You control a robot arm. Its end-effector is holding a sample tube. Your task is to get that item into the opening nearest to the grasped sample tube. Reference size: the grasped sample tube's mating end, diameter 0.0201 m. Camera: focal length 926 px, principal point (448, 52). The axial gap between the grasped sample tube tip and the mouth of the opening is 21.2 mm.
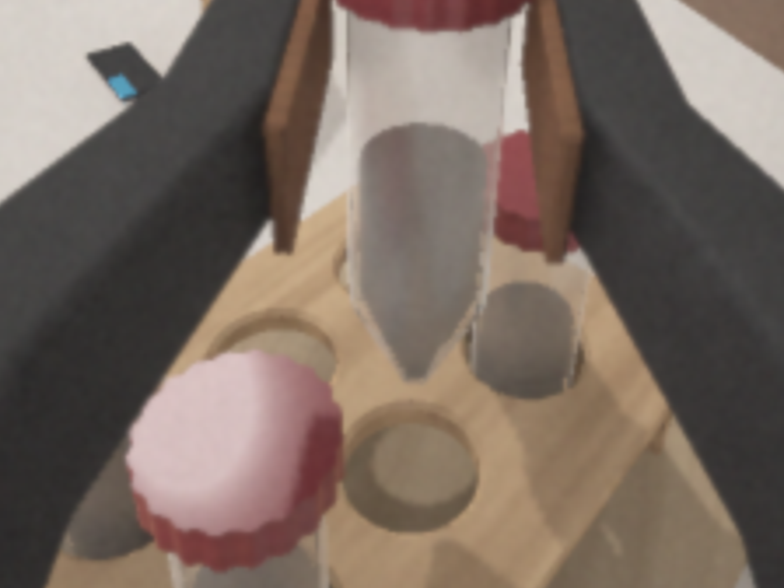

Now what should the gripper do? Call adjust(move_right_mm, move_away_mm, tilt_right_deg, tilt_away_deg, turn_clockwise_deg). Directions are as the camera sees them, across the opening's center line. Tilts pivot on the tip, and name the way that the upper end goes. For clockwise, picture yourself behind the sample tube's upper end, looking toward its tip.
adjust(0.0, -0.9, 0, 0, 0)
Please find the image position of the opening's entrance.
(410, 463)
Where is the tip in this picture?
(415, 372)
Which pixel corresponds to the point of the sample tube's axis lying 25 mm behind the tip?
(419, 252)
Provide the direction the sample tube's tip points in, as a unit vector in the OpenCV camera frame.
[-0.05, 0.86, 0.51]
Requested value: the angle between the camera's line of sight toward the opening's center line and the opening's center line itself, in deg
35
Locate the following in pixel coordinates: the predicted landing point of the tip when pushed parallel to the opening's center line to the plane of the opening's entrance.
(411, 458)
